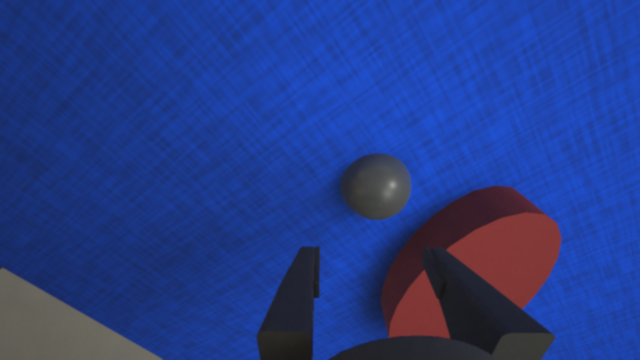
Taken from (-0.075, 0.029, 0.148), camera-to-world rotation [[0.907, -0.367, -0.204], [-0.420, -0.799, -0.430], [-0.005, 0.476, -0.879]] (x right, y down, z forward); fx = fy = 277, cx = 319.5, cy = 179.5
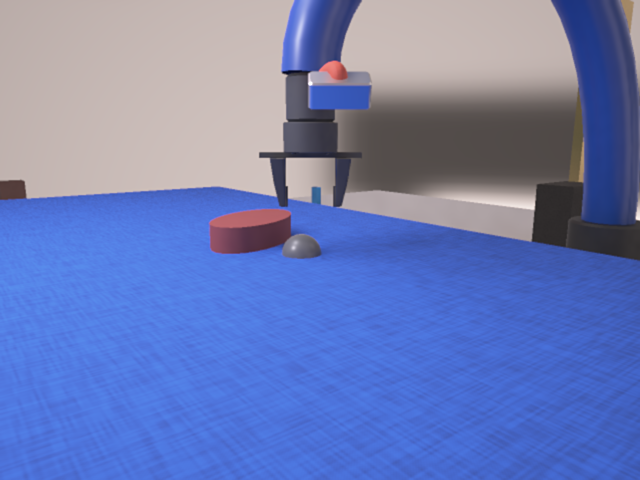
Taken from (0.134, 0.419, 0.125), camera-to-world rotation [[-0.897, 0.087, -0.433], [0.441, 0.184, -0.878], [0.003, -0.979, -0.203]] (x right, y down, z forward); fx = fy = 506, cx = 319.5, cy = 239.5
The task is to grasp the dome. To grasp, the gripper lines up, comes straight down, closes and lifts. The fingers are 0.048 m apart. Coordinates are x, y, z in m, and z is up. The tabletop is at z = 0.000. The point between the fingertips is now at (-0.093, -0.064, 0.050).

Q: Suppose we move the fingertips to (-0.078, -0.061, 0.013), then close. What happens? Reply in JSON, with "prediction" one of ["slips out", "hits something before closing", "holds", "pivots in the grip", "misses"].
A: {"prediction": "slips out"}

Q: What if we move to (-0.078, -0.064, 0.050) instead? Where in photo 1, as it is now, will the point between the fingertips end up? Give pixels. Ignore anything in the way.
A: (400, 243)

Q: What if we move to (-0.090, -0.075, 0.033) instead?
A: (377, 243)

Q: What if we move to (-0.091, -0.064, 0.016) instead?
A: (365, 210)

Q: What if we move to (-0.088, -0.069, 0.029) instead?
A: (375, 228)
